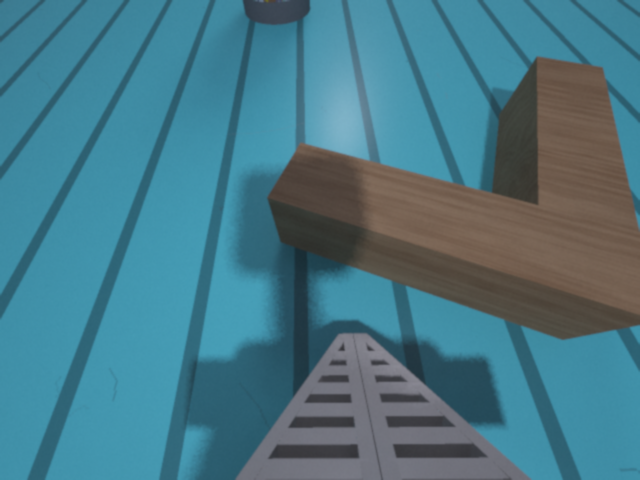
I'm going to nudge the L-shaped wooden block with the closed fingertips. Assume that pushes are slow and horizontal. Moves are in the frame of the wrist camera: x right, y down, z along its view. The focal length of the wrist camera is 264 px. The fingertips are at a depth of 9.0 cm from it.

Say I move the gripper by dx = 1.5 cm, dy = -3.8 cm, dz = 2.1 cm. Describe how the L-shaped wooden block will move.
It slides, and turns clockwise by about 10° (seen from above).
